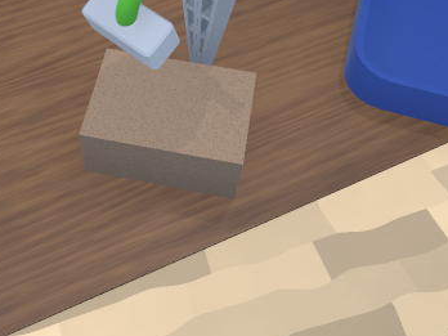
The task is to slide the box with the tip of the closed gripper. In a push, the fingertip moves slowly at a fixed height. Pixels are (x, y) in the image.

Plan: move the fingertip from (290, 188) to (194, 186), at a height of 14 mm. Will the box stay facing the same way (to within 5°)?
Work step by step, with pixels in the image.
In the image, it goes mostly left.
The center of mass is at (169, 122). Projected to the push's height, it's at (169, 130).
The push's line passes below the center of mass.
Pushing left, below the center of mass, turns it clockwise.
Answer: No.
